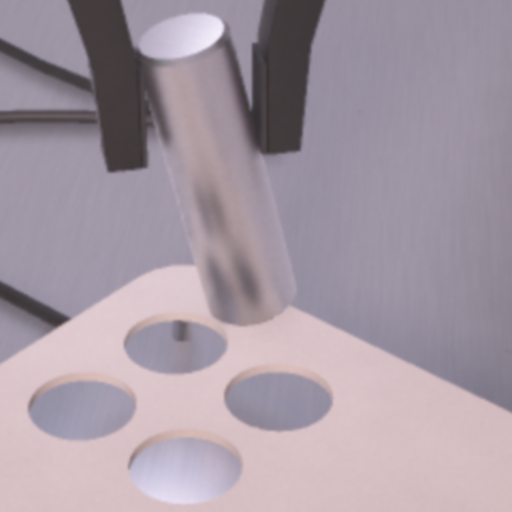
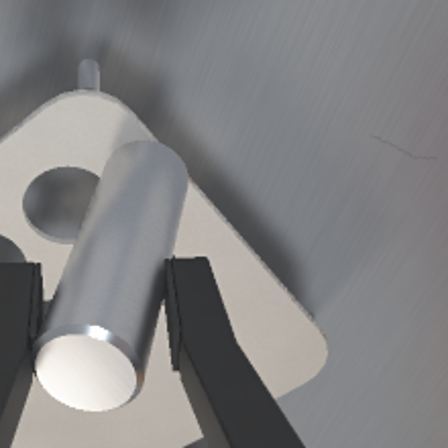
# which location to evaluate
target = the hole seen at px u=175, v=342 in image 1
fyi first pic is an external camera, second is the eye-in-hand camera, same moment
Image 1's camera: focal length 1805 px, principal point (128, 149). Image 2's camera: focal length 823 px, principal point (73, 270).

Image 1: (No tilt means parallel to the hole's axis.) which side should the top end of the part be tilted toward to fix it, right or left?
right
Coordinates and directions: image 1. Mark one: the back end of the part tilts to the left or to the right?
left
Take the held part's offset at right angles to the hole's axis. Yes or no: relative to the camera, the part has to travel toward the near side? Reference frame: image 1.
Yes
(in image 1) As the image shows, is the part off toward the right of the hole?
Yes
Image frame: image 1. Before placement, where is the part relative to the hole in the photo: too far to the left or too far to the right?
It's too far to the right.
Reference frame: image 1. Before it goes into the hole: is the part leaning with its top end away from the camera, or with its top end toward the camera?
toward
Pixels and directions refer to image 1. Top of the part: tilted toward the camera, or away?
Toward
